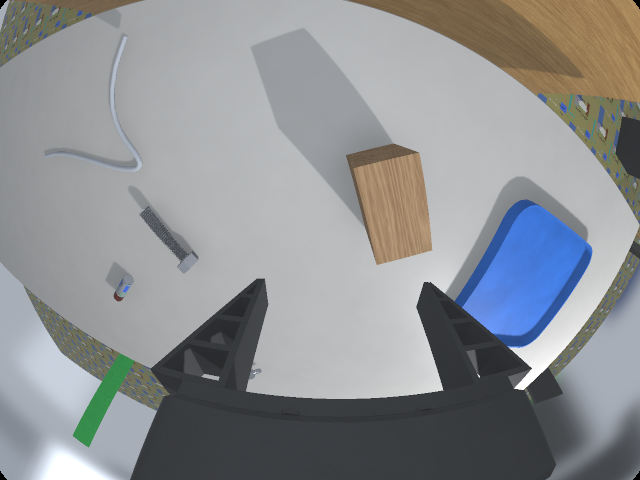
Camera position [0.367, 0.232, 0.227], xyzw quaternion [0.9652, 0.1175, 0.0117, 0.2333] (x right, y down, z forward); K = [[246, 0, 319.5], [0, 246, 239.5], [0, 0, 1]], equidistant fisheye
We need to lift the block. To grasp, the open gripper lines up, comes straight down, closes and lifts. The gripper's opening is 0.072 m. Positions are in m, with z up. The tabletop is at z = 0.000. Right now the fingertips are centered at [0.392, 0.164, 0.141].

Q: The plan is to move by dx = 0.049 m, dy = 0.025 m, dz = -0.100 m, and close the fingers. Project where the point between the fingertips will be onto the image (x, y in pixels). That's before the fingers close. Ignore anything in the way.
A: [403, 202]

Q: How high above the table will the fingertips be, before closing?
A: 0.041 m

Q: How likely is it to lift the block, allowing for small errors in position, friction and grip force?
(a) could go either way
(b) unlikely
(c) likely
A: b

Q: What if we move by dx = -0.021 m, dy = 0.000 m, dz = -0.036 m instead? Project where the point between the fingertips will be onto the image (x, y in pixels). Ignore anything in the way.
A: [306, 247]

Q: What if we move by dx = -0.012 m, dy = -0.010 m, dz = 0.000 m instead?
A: [314, 306]

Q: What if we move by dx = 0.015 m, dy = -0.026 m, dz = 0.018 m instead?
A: [359, 364]

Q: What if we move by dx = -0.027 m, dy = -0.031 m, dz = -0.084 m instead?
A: [295, 249]
